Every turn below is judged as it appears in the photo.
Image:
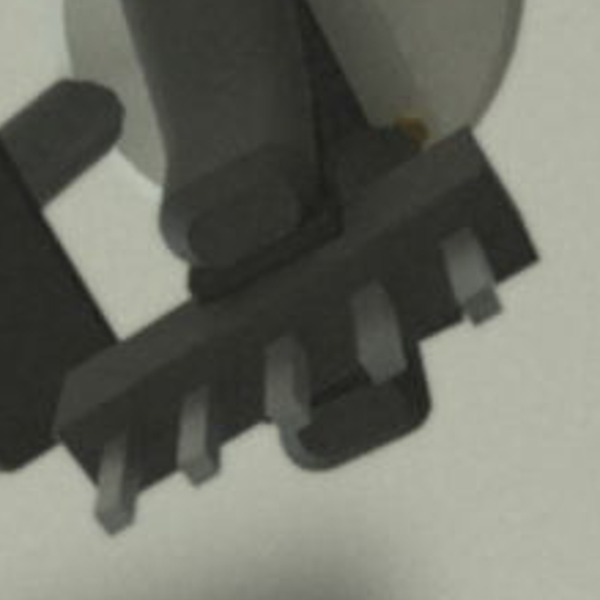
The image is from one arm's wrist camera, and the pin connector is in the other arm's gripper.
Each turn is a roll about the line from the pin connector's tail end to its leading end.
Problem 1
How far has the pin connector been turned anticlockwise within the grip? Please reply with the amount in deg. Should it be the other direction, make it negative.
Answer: 5
